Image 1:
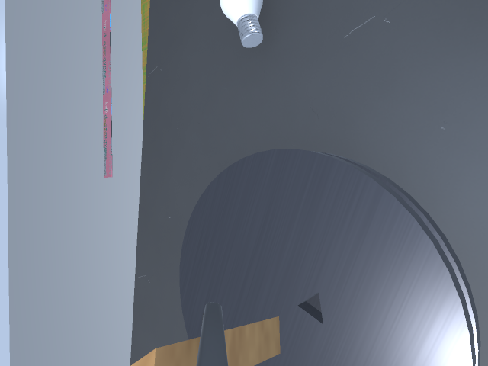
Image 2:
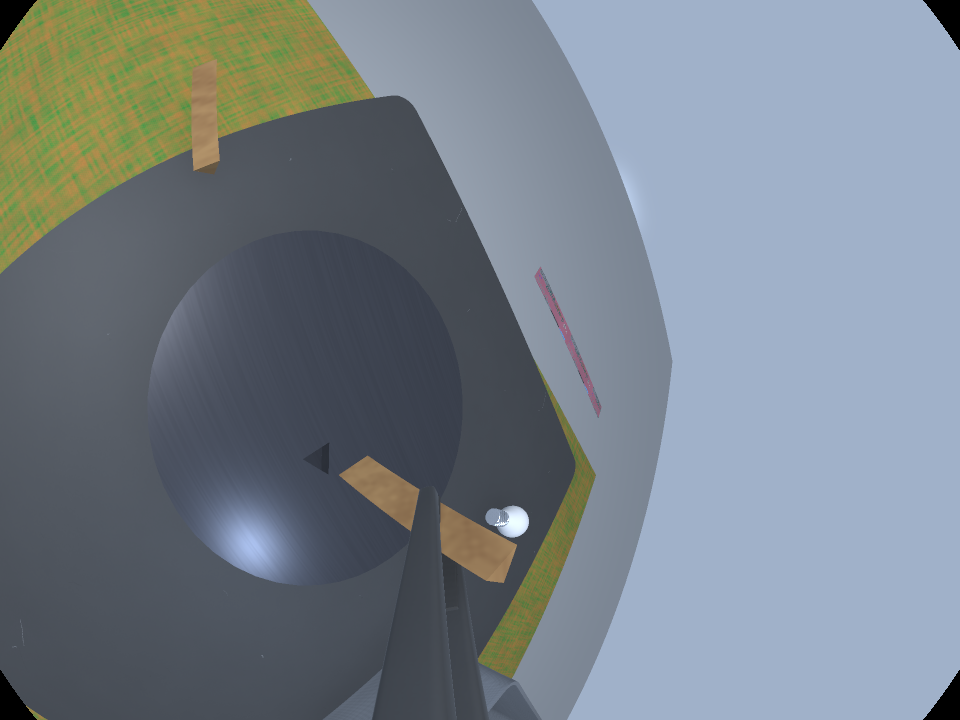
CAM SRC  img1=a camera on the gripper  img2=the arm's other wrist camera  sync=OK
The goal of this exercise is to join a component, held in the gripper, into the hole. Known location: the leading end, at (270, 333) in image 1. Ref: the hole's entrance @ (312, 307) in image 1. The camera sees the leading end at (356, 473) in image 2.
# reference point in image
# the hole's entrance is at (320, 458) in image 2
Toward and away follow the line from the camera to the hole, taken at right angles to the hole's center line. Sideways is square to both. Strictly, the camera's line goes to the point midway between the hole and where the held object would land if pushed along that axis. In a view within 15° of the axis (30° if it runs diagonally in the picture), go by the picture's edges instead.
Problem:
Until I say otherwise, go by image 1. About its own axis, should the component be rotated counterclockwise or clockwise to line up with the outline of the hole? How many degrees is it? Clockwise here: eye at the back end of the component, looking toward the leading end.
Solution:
Clockwise, 1 degree

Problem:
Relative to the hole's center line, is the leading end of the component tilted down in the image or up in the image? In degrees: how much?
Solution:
Down, 5 degrees

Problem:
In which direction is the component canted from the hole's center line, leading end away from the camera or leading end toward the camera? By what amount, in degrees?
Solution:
Away, 14 degrees
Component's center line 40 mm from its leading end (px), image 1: (196, 358)
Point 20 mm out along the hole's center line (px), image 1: (286, 322)
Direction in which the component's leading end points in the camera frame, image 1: [0.54, 0.22, 0.81]
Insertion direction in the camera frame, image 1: [0.67, 0.00, 0.74]
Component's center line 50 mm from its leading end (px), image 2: (477, 555)
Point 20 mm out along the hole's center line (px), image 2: (344, 469)
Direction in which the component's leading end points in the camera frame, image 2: [-0.79, -0.21, 0.58]
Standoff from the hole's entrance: 29.3 mm
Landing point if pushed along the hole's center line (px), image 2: (318, 457)
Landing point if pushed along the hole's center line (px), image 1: (312, 309)
